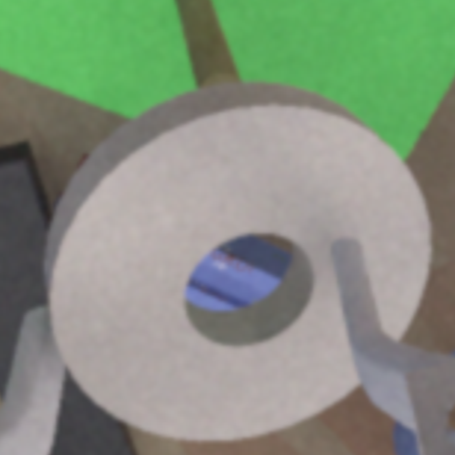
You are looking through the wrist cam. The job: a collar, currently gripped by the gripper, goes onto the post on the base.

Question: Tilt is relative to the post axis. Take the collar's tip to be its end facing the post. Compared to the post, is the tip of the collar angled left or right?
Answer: Left.
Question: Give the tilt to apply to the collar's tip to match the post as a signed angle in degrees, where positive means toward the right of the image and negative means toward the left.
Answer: +8°
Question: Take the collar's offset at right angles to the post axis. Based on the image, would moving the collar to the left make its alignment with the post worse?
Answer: Yes
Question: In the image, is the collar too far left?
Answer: Yes
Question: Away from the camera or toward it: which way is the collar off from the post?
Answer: away
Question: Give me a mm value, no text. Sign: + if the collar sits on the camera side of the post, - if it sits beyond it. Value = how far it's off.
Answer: -14
